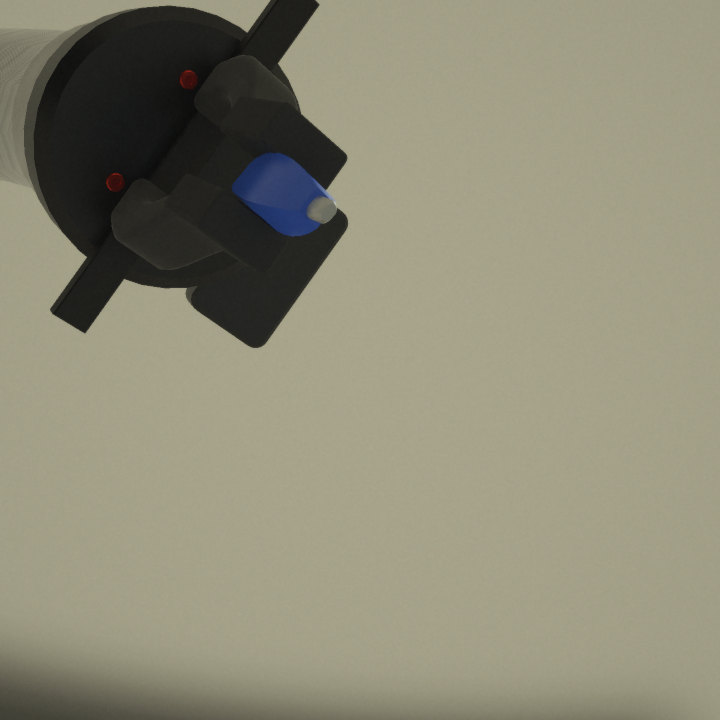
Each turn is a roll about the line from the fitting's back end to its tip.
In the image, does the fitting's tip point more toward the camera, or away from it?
toward
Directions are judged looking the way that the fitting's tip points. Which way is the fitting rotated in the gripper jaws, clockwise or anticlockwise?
anticlockwise
